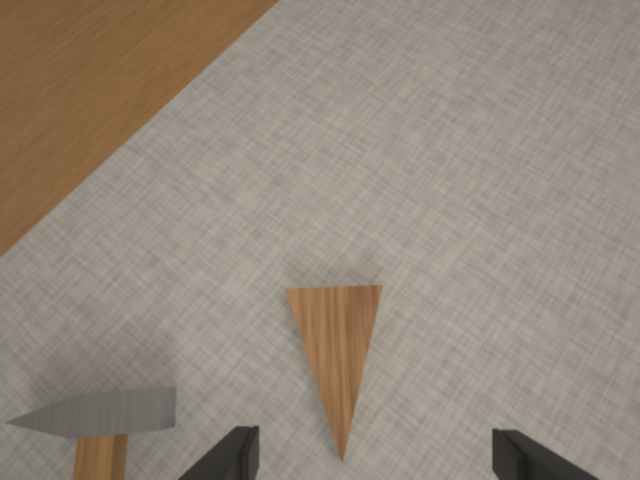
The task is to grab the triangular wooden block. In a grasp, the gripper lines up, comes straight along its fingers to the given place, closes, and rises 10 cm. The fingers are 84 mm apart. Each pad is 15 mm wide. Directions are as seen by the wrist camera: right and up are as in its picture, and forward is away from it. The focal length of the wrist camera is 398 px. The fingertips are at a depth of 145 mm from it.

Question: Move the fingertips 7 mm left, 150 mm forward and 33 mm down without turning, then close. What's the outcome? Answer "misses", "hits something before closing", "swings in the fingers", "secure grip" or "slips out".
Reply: secure grip
